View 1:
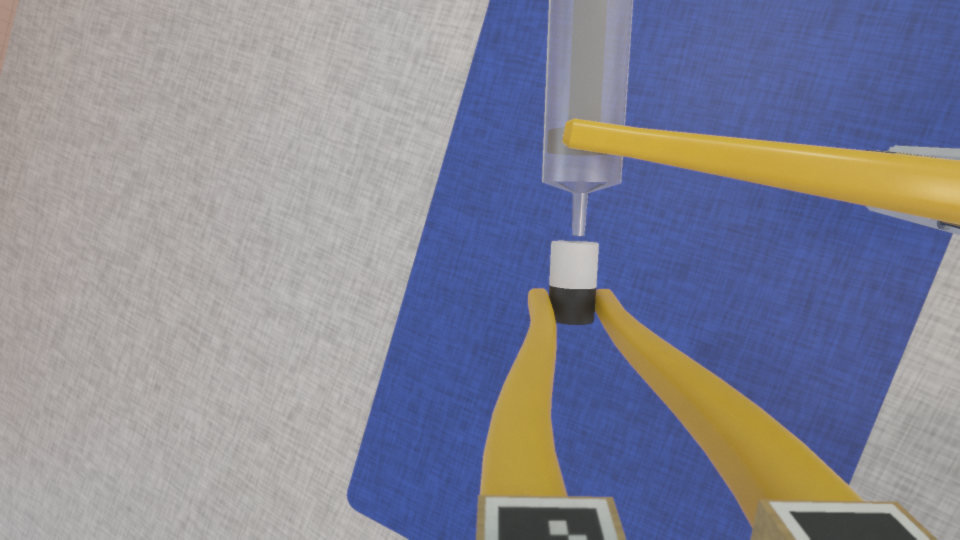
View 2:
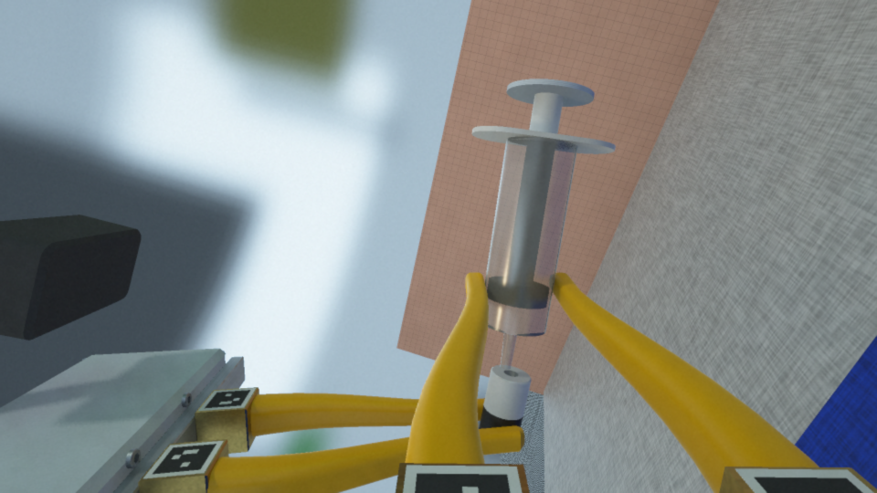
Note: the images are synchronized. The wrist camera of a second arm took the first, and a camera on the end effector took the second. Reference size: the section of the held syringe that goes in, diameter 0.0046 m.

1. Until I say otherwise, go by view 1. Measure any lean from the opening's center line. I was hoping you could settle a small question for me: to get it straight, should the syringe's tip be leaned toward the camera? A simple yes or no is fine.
Yes

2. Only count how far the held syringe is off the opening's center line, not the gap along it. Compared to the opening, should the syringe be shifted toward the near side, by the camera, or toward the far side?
Toward the far side, 2.7 mm.

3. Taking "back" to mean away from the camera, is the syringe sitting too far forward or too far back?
too far forward

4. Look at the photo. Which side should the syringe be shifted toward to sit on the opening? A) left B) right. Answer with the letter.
A

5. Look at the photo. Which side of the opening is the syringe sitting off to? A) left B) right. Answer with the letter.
B
